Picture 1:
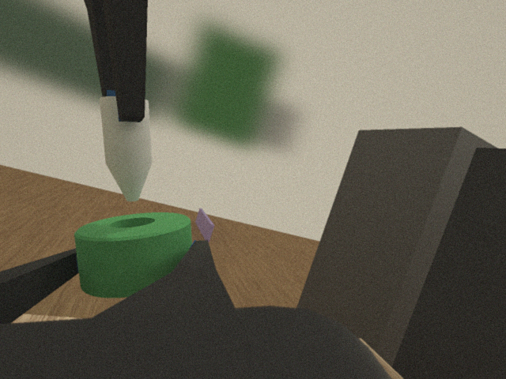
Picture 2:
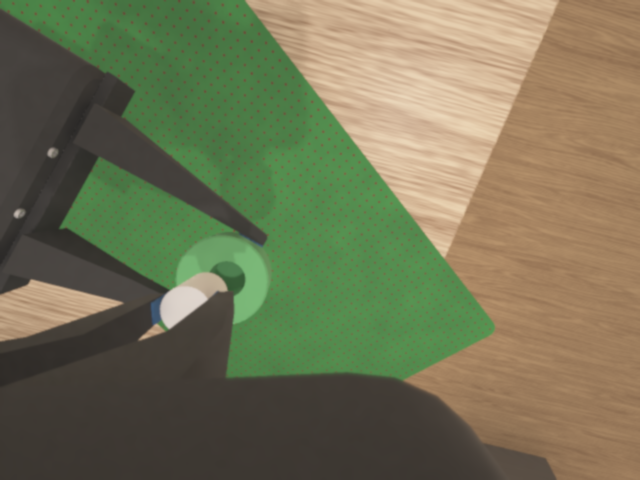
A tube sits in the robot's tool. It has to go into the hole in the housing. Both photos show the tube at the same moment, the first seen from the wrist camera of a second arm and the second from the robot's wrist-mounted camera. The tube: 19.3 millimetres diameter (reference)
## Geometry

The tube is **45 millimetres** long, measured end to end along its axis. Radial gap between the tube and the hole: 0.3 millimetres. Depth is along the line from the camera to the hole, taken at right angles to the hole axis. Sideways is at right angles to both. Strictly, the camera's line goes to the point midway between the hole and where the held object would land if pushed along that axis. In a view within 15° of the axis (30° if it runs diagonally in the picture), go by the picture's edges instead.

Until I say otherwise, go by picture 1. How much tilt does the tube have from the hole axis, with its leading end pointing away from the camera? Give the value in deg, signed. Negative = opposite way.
2
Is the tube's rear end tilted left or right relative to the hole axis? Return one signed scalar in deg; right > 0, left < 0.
1
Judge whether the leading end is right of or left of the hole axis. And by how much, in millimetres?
right, 0.7 mm
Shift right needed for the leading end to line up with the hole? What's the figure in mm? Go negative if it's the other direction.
-0.7
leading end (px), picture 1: (132, 200)
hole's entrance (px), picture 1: (133, 222)
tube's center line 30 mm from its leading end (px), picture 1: (127, 134)
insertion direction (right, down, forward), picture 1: [0.03, 0.99, 0.13]
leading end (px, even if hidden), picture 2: (216, 284)
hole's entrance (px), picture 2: (226, 279)
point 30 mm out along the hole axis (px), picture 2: (214, 293)
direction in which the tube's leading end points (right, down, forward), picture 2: [-0.03, -0.11, 0.99]
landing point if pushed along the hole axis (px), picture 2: (220, 279)
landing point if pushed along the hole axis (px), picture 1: (134, 223)
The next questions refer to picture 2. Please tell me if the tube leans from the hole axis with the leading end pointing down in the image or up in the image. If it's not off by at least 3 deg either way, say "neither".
neither
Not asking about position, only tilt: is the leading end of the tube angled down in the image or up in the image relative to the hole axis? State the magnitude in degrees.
0 deg
